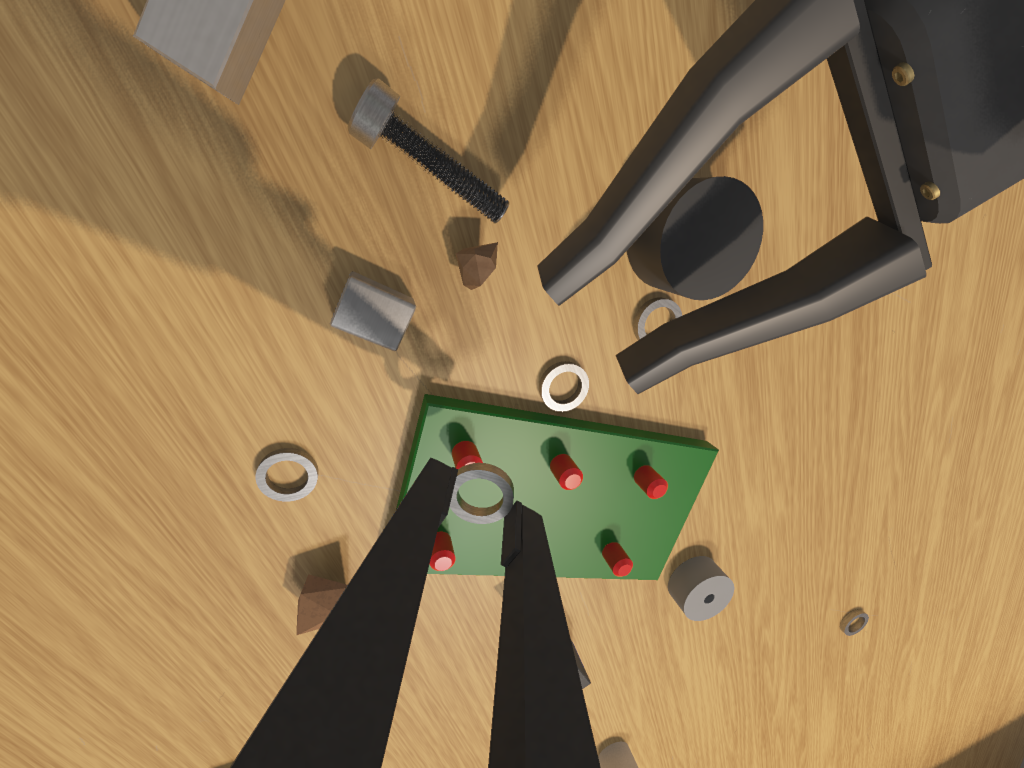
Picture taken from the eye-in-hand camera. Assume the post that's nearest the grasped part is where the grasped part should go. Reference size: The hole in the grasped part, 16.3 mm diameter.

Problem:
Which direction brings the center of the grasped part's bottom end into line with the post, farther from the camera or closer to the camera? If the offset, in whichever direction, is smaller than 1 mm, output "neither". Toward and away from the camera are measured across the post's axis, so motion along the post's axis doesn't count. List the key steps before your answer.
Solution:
Leading end at (481, 489), post at (470, 470)
Gap along the axis ≈ 22.8 mm
Pushed straight on, it lands at (469, 456)
Its miss has a component of 13.1 px closer to the camera
Scale that way ≈ 2.11 px/mm
Offset = 13.1 / 2.11 = 6.2 mm
Answer: Farther

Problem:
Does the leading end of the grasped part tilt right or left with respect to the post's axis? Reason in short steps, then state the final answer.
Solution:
Leading end at (481, 489)
10 mm back along its center line: (478, 508)
If it were straight, that would be at (487, 506)
The difference has a component of 9.3 px left
At about 3.03 px/mm, that's 9.3 / 3.03 = 3.1 mm
Its back end leans asin(3.1 / 10) = 18° that way, so its leading end points right
Answer: Right

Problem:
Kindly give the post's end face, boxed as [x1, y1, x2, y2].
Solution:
[462, 462, 479, 478]

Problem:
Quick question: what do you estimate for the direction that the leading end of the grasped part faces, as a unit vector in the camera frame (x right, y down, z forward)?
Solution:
[0.03, -0.43, 0.90]

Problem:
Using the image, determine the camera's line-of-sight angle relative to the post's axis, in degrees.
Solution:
34°

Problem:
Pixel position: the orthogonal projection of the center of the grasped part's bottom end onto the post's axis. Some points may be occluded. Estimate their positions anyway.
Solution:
(483, 504)
